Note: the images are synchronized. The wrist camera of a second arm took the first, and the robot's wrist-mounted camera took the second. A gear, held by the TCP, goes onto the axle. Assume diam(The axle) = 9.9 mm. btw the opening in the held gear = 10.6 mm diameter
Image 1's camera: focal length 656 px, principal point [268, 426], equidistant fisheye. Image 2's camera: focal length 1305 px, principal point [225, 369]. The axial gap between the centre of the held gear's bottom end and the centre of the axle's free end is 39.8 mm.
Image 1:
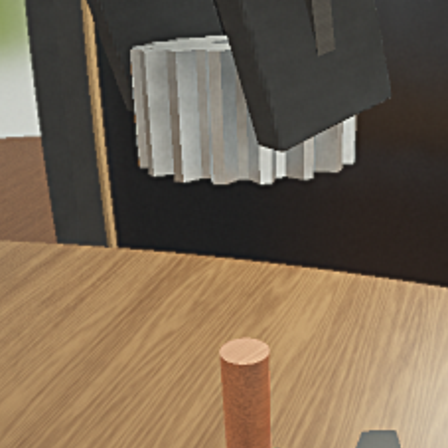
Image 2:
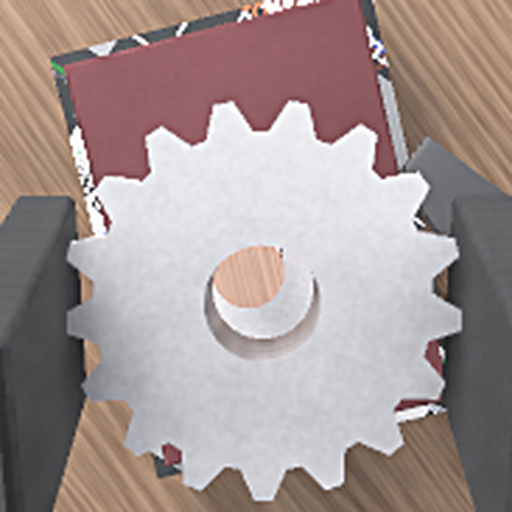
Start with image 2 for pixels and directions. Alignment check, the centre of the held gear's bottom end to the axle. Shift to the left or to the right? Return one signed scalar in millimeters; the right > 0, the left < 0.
-2.0
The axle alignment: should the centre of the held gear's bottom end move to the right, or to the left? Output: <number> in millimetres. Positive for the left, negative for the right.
2.0
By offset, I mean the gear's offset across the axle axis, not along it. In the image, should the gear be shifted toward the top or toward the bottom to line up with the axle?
Toward the bottom
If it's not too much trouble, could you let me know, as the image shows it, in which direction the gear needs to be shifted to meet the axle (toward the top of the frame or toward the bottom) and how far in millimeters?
Toward the bottom of the frame, 0.7 mm
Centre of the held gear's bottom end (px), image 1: [247, 154]
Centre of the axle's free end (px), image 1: [244, 350]
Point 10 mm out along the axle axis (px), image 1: [242, 306]
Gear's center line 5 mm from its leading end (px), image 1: [246, 126]
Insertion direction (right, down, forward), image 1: [0.01, 0.79, 0.61]
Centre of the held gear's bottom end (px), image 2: [262, 288]
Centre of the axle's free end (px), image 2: [248, 272]
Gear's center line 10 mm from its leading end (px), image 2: [262, 295]
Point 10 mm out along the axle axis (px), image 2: [247, 276]
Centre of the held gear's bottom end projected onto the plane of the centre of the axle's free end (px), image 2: [263, 266]
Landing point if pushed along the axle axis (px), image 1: [253, 354]
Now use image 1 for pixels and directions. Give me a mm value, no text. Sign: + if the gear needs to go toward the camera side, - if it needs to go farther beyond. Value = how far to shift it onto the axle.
-1.3
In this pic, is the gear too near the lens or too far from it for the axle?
Too near
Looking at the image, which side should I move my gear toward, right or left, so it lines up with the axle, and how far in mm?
Left, 1.7 mm
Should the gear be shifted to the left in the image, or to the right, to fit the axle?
It should be shifted to the left.
